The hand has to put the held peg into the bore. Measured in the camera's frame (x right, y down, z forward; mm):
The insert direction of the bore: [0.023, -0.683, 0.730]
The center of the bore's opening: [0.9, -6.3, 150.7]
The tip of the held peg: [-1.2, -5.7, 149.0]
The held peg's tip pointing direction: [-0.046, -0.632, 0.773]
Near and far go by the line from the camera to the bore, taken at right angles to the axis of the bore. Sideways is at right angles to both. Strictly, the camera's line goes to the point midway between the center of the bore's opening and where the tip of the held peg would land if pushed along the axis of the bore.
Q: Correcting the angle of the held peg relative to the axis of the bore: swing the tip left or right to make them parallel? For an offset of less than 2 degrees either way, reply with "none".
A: right
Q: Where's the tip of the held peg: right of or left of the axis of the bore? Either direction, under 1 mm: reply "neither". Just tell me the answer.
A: left
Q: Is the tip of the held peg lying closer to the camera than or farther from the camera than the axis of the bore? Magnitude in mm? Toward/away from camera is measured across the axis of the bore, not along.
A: 0.6 mm closer
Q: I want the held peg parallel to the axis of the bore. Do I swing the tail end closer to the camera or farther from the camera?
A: farther
